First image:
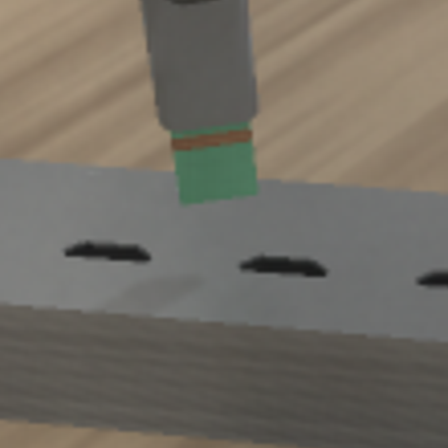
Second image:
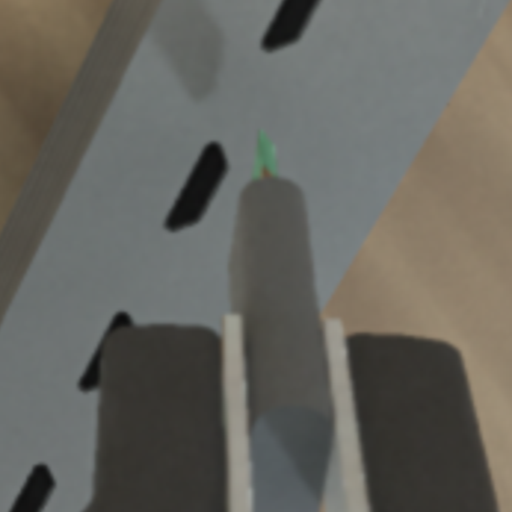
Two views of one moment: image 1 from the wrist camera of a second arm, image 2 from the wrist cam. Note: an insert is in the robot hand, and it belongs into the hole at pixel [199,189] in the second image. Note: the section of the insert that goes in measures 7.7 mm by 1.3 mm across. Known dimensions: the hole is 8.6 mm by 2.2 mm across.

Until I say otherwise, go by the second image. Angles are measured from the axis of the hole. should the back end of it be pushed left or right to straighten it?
right

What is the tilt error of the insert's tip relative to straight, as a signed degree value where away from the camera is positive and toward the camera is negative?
+4.0°

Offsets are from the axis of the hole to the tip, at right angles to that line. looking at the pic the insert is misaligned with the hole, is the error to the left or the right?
to the right

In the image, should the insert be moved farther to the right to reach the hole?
No

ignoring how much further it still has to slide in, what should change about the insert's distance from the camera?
make it farther

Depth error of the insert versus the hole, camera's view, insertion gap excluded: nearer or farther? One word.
nearer

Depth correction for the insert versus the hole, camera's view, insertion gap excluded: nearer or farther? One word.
farther

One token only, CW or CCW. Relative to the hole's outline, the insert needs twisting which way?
CW
